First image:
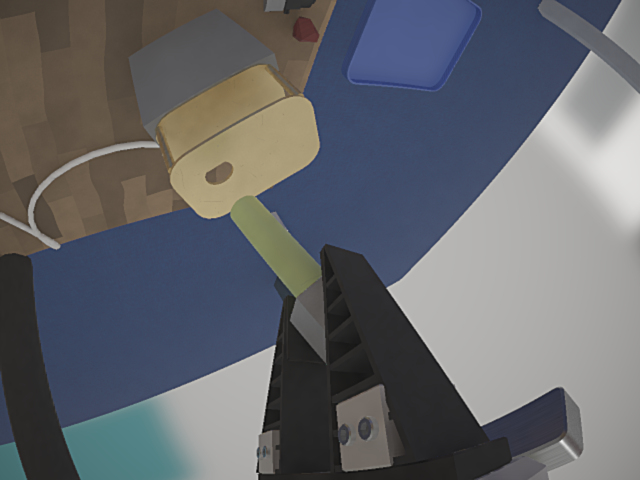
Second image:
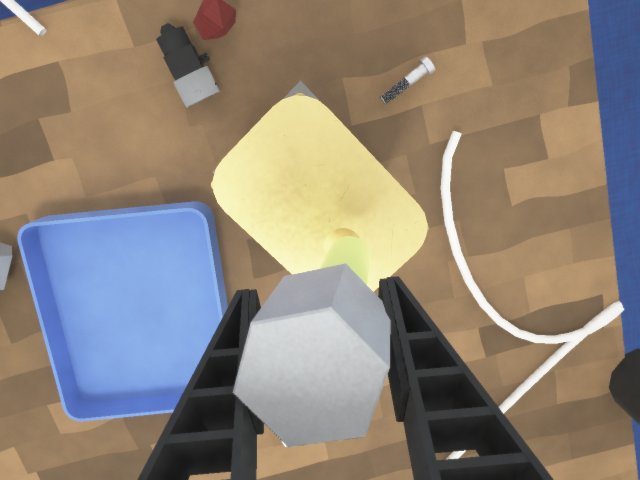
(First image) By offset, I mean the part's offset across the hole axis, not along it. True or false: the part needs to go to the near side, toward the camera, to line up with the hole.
True
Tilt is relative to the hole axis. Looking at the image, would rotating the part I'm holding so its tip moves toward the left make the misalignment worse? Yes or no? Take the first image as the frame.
Yes
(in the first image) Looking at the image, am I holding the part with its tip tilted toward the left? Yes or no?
Yes
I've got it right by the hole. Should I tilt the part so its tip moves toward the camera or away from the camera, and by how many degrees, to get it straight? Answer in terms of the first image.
Tip toward the camera, 6.7°
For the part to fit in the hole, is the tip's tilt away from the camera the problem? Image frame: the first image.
Yes
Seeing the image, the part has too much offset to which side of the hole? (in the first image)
The right
